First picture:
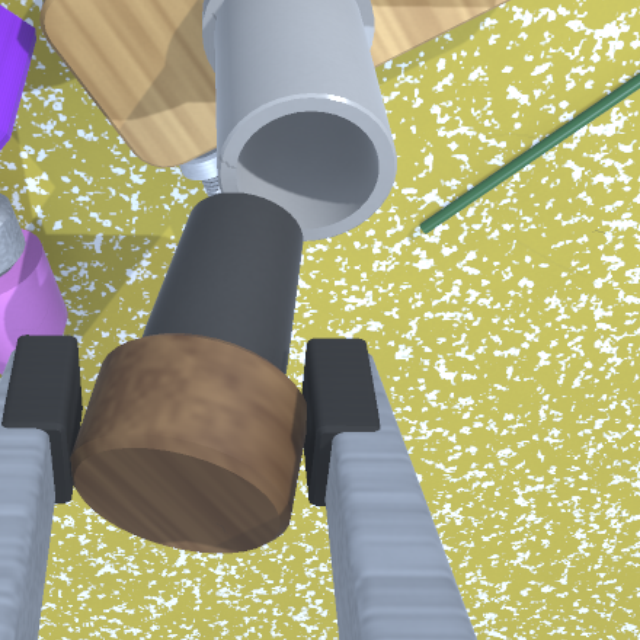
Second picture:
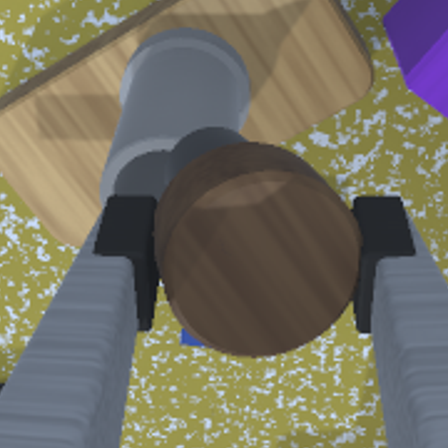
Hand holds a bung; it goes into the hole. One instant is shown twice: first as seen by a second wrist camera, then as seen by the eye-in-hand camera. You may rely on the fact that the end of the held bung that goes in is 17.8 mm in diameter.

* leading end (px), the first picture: x=245, y=232
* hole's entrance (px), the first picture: x=307, y=172
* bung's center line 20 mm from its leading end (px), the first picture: x=213, y=357
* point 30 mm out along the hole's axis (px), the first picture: x=328, y=330
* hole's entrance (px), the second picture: x=167, y=198
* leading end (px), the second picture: x=212, y=172
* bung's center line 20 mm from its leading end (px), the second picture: x=236, y=216
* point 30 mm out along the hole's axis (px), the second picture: x=148, y=310
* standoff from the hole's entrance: 0.4 cm
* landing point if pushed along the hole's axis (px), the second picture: x=213, y=161
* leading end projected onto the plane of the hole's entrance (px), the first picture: x=244, y=216
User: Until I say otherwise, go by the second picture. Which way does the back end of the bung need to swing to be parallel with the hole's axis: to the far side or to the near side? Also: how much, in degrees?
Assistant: far side, 14°
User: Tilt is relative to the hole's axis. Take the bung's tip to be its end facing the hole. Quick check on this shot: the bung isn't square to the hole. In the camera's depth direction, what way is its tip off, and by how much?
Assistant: Away from the camera, 14°
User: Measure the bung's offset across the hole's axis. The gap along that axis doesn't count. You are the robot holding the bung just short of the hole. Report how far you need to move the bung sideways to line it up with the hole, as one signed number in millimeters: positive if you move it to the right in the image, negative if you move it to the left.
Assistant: -7 mm
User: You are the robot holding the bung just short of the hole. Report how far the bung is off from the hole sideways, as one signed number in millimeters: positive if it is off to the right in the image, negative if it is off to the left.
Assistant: +7 mm
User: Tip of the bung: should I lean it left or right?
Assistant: Right.
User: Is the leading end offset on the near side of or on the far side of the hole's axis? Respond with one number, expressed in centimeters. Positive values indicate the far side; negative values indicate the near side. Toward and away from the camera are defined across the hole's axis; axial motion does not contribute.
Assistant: -0.8
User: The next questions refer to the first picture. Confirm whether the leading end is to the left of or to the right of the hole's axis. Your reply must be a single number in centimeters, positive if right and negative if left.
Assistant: -0.9
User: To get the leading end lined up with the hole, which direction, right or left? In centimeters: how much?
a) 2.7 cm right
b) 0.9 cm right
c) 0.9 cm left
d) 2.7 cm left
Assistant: b
